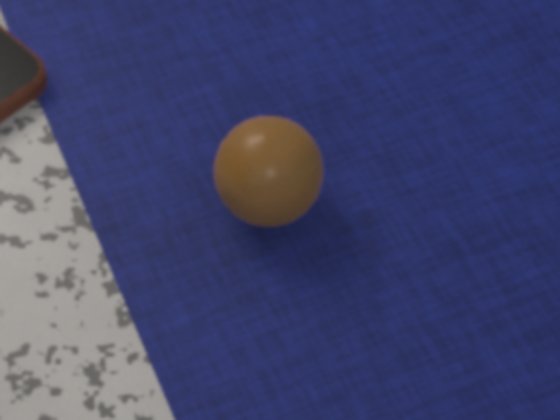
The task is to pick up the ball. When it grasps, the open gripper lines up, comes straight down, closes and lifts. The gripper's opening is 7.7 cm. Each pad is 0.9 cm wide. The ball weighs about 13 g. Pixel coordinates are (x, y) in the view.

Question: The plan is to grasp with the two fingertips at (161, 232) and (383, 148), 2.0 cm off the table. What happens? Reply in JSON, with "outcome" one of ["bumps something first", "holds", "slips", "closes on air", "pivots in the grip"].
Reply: {"outcome": "holds"}
